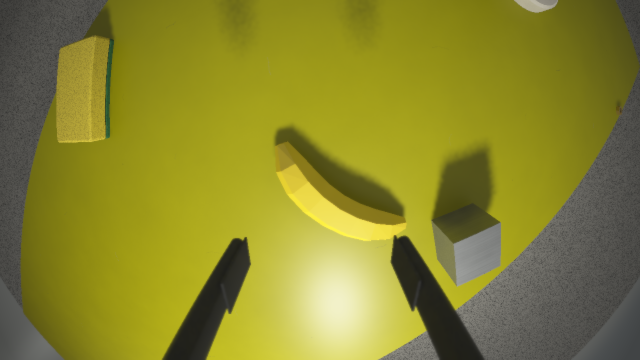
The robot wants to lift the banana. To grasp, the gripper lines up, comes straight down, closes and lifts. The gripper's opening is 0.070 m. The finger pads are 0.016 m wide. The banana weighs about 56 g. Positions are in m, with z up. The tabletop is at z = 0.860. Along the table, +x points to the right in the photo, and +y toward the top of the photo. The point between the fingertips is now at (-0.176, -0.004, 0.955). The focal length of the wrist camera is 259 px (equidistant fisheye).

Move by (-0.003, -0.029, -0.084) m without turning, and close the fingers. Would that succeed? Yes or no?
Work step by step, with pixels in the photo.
Open fingertips: (273, 228) and (358, 227)
Their height above the table: 0.011 m
Way in: a finger hits the banana at (361, 227).
Answer: No

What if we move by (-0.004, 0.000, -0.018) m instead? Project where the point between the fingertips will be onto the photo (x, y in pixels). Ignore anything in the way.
(313, 234)

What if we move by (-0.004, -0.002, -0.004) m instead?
(311, 250)
